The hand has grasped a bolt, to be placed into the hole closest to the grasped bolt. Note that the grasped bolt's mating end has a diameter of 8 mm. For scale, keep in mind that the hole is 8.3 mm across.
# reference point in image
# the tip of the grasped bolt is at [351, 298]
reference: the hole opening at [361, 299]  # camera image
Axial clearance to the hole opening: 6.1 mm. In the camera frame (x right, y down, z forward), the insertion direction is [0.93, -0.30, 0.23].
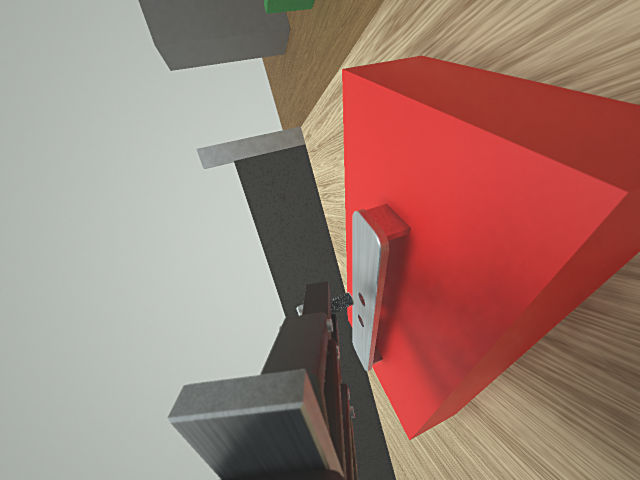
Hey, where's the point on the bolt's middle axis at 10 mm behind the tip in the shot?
[335, 305]
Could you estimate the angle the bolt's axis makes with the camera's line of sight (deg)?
79 deg
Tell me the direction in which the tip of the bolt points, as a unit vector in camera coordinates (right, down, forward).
[0.91, -0.36, 0.20]
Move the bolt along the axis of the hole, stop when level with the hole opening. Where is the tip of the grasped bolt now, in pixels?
[361, 294]
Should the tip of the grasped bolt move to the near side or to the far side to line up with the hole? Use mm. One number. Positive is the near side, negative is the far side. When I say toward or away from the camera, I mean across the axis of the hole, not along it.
-2
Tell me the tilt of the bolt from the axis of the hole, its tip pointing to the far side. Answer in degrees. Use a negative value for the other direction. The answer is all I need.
-2
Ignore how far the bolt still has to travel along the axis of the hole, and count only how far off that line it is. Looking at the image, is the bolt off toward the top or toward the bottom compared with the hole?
It's off toward the top of the image.
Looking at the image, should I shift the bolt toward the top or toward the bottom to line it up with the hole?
Shift it toward the bottom of the image.
